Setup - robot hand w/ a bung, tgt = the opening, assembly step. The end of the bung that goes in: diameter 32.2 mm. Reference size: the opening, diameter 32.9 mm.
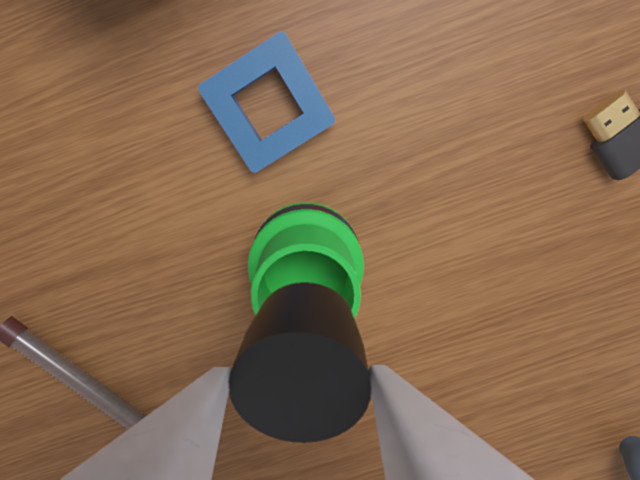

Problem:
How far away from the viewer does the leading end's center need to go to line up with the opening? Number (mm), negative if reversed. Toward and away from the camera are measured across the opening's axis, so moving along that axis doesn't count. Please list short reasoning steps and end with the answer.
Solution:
Leading end at [305, 323], opening at [305, 297]
Gap along the axis ≈ 27.4 mm
Pushed straight in, it lands at [306, 289]
Its miss has a component of 7.8 px toward the viewer
Scale that way ≈ 2.77 px/mm
Offset = 7.8 / 2.77 = 2.8 mm
So: 2.8
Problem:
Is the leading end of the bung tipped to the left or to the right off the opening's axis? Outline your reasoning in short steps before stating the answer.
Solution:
Leading end at [305, 323]
20 mm back along its center line: [301, 370]
If it were straight, that would be at [305, 357]
The difference has a component of 4.2 px to the left
At about 4.01 px/mm, that's 4.2 / 4.01 = 1.0 mm
Its back end leans asin(1.0 / 20) = 3° that way, so its leading end points to the right
So: Right
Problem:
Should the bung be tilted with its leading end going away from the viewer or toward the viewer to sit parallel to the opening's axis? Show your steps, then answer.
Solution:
If it were straight, the bung would be seen about 24° from end-on
It's seen about 36° from end-on
Its back end leans 36 - 24 = 12° away from the viewer, so its leading end points toward the viewer
So: Away
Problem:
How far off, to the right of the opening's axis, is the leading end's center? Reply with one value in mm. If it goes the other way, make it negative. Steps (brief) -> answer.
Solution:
Leading end at [305, 323], opening at [305, 297]
Gap along the axis ≈ 27.4 mm
Pushed straight in, it lands at [306, 289]
Its miss has a component of 0.0 px to the right
Scale that way ≈ 2.95 px/mm
Offset = 0.0 / 2.95 = 0.0 mm
So: 0.0
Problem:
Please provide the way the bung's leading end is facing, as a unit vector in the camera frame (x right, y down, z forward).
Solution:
[0.03, -0.44, 0.90]
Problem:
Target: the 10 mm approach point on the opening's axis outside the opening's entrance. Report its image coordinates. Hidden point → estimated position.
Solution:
[305, 308]
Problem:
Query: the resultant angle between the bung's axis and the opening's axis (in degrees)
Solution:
11 degrees
